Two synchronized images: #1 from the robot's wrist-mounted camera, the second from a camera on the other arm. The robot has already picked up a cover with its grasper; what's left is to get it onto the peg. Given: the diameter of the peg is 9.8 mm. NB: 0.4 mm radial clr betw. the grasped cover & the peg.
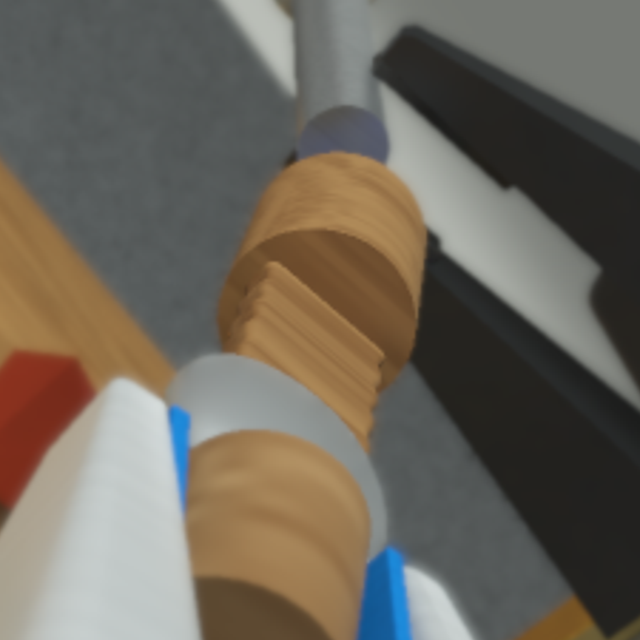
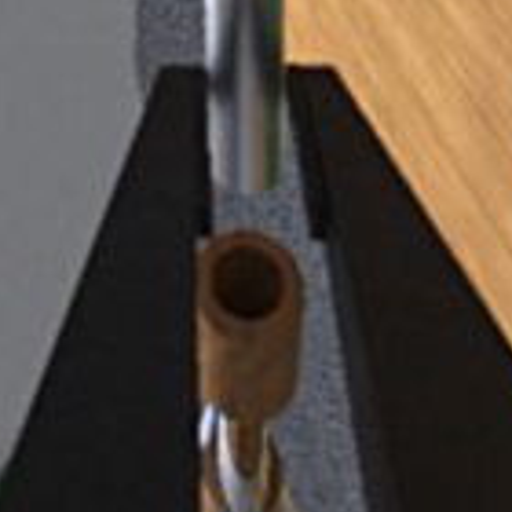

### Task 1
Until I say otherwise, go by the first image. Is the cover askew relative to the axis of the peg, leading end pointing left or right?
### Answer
Right
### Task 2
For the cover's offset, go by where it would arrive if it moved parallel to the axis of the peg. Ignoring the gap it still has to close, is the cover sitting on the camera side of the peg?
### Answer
Yes
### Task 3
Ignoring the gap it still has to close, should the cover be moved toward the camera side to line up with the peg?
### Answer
No
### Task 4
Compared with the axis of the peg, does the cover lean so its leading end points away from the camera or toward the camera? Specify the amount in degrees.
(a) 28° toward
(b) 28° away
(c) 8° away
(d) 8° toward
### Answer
c
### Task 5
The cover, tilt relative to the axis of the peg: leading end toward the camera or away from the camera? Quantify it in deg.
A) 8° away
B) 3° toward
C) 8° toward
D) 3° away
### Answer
A
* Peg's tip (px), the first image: (343, 150)
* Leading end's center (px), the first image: (337, 238)
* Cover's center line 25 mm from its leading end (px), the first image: (307, 354)
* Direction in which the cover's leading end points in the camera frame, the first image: [0.19, -0.55, 0.81]
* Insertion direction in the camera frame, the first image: [0.05, -0.66, 0.75]
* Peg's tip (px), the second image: (246, 165)
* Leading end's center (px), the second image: (247, 281)
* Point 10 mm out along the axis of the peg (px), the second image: (247, 227)
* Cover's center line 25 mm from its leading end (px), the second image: (244, 383)
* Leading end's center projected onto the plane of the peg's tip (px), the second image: (245, 155)
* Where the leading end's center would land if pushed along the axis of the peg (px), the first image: (329, 140)
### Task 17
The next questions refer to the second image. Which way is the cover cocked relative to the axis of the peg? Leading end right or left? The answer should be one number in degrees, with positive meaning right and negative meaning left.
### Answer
1
